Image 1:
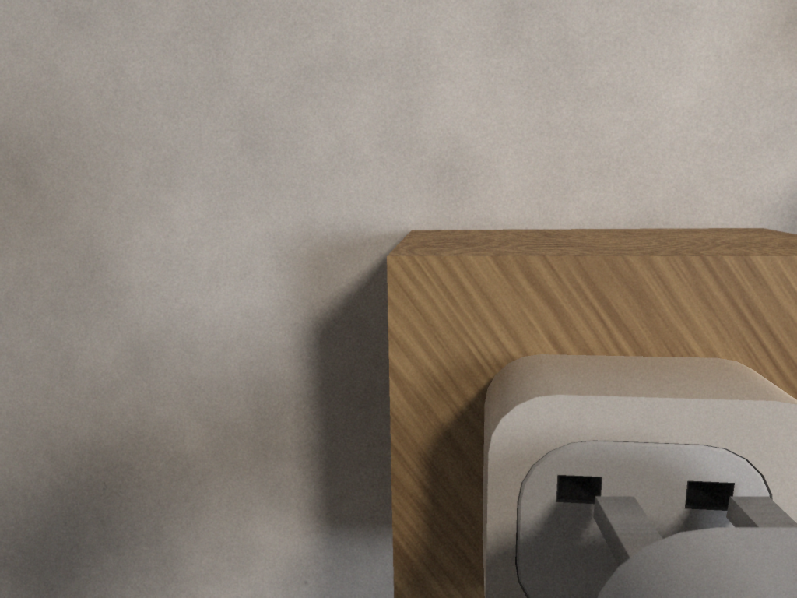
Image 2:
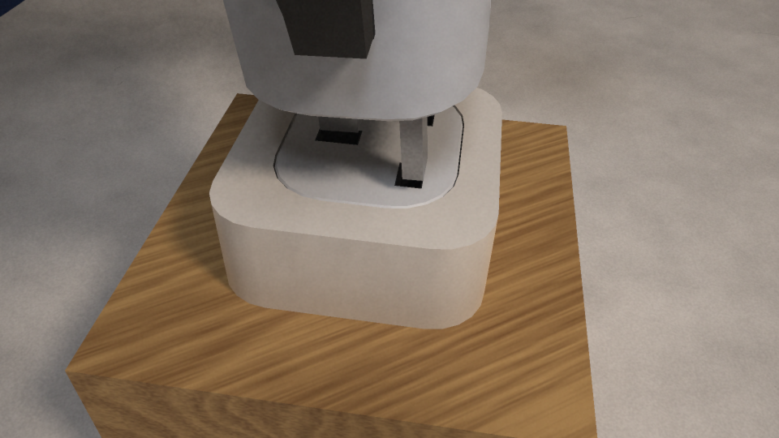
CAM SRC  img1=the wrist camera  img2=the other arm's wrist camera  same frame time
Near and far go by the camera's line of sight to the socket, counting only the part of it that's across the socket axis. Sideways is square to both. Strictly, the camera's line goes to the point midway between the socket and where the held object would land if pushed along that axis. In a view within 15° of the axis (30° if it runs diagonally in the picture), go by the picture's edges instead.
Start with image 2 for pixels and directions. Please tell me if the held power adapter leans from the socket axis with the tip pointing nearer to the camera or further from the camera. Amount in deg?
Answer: 6.4° further

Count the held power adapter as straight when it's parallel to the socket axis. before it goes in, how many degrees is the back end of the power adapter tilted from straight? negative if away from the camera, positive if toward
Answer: +6.4°

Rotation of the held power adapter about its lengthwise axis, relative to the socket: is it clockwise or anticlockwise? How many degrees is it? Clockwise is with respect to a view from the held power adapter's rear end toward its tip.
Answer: 1.2° clockwise

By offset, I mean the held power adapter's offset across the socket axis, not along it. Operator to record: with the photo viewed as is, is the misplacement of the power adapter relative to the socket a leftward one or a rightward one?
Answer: Rightward

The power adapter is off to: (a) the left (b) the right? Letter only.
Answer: b

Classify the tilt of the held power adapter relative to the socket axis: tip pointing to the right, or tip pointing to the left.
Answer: Right

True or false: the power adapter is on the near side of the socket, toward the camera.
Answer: True

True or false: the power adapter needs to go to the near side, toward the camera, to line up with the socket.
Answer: False
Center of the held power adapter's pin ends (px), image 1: [671, 553]
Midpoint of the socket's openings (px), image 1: [639, 540]
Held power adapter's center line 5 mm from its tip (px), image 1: [685, 574]
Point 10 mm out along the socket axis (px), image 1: [657, 578]
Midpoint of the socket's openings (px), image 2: [373, 139]
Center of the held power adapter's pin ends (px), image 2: [377, 129]
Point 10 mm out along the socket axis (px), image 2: [373, 99]
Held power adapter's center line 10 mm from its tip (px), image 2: [373, 89]
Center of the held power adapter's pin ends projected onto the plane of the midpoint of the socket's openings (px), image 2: [376, 149]
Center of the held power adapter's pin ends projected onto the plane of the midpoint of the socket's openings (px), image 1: [661, 534]

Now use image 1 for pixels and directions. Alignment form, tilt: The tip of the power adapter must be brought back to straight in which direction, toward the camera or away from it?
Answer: The tip must be brought back 6.1° away from the camera.

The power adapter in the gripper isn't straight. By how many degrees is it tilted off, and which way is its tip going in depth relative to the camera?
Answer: 6.1°, tip toward the camera

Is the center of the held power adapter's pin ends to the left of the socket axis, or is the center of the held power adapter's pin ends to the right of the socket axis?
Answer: Right
